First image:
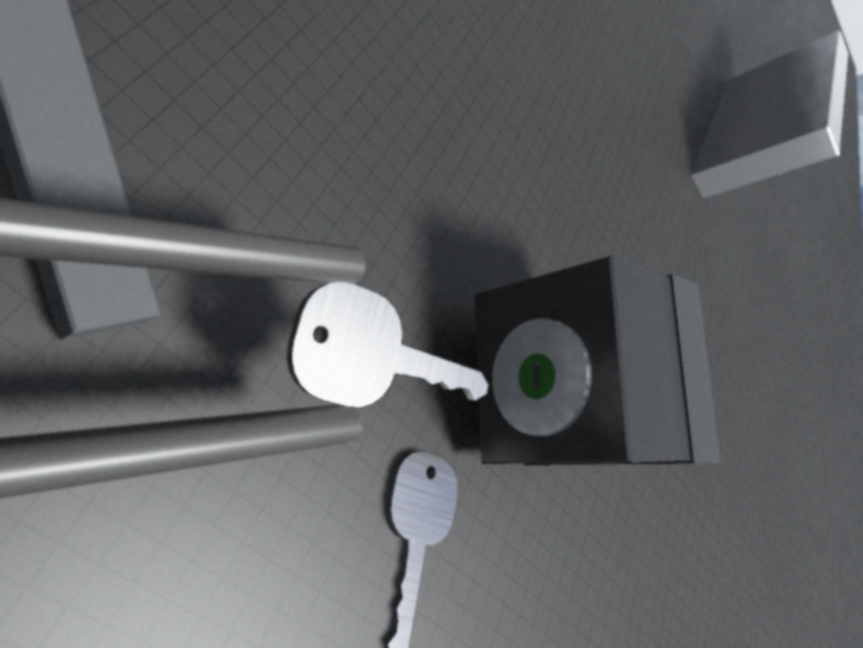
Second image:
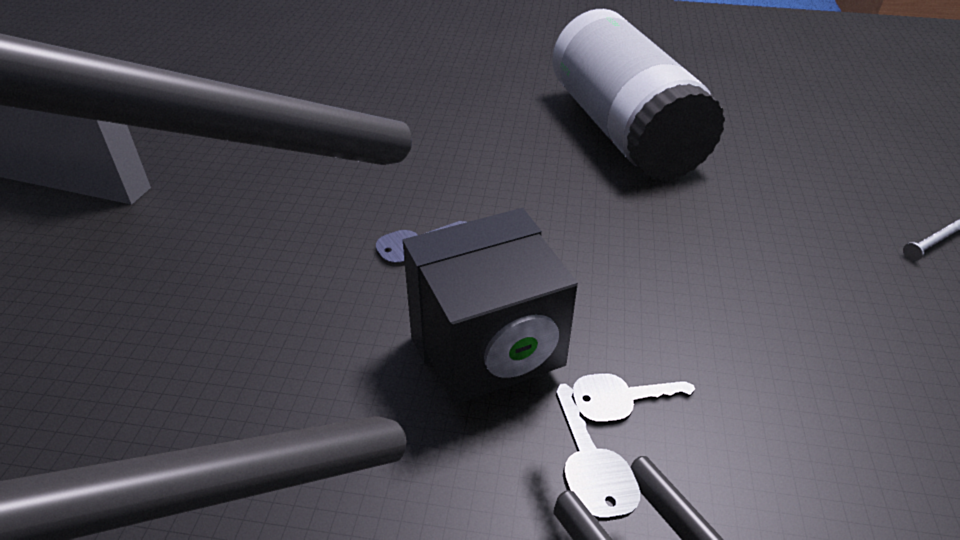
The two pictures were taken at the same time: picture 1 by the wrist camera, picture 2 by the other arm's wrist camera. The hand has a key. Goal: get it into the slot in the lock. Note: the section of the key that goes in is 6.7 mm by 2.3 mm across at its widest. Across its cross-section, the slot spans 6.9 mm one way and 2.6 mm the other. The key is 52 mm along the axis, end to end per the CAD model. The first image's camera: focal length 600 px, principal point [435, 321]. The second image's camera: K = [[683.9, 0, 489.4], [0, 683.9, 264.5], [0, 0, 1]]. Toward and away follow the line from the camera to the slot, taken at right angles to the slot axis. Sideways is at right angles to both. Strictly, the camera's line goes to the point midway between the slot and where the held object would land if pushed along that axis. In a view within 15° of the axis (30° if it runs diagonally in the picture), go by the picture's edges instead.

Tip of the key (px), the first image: [483, 388]
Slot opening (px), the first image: [536, 376]
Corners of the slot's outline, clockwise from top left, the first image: [531, 364], [539, 363], [541, 388], [533, 389]
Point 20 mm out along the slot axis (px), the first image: [487, 370]
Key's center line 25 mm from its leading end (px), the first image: [404, 363]
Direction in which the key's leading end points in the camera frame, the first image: [0.75, 0.29, 0.59]
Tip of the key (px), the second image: [562, 386]
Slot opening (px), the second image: [523, 348]
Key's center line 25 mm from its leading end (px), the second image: [585, 444]
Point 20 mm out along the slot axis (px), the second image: [547, 386]
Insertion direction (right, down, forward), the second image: [-0.41, -0.61, 0.68]
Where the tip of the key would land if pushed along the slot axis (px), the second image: [534, 344]
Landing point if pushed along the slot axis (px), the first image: [538, 394]

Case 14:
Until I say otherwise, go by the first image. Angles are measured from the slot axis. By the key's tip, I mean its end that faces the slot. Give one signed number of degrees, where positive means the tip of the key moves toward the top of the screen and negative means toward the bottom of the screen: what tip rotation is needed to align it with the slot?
9

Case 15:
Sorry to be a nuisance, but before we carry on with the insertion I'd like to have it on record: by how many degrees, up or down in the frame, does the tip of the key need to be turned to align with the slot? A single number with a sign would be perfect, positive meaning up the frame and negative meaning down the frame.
+9°

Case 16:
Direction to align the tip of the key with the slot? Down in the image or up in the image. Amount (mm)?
5 mm up

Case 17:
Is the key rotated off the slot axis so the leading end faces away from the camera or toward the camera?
Toward

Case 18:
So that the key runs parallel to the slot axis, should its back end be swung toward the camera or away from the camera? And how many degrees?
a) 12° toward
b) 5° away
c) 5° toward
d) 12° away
c

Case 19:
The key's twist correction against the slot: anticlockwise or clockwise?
The twist correction is anticlockwise.

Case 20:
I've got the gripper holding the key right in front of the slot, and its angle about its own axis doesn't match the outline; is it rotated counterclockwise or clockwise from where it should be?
It's rotated 10° clockwise from where it should be.

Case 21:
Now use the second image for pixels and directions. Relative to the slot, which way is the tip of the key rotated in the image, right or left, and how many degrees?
Right, 10 degrees
